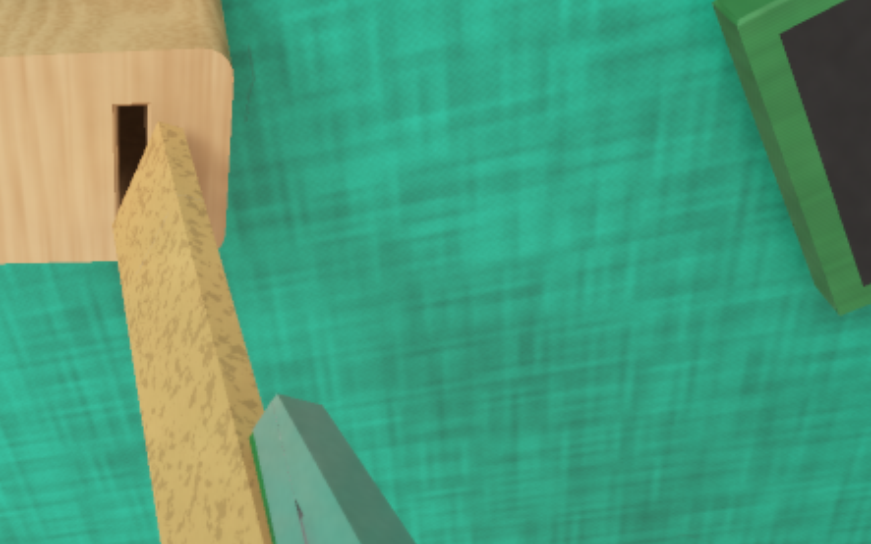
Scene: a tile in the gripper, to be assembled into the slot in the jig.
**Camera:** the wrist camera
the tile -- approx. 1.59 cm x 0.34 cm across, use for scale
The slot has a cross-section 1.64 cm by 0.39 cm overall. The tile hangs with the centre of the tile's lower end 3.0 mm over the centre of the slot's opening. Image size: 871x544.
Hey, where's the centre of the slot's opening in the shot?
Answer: [132, 164]
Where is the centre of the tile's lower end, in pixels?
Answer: [146, 177]
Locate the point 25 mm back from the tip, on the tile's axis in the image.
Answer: [169, 287]
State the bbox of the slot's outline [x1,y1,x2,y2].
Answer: [116, 106, 147, 217]
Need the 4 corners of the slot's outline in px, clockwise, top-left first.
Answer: [116, 107], [147, 106], [147, 216], [118, 217]
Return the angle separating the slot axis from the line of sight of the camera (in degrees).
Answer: 29
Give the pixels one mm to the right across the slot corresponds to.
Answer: 7.6
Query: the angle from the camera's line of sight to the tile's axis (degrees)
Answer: 30
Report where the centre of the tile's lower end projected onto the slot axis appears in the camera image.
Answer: [132, 175]
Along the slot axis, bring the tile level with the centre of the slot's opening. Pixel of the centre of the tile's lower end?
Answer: [146, 165]
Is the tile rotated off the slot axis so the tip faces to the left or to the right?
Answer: Left
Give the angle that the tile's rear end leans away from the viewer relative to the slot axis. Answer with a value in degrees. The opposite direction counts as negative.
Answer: -1
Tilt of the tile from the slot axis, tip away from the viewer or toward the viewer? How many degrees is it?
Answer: 1° away
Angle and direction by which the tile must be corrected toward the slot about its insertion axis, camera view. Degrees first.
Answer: 23° counterclockwise
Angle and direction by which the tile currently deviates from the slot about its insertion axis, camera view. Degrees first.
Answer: 23° clockwise
